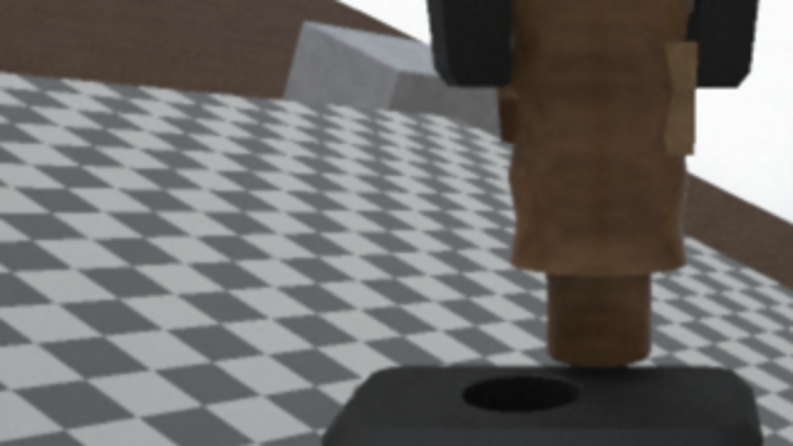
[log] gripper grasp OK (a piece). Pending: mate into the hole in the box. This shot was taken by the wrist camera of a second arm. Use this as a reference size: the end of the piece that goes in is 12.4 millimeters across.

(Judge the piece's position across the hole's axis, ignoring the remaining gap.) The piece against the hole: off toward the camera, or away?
away
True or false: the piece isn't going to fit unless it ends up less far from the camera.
True
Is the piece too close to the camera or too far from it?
Too far
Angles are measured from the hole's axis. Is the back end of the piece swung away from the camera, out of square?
Yes
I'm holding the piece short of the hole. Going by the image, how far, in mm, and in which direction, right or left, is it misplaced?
9 mm, right
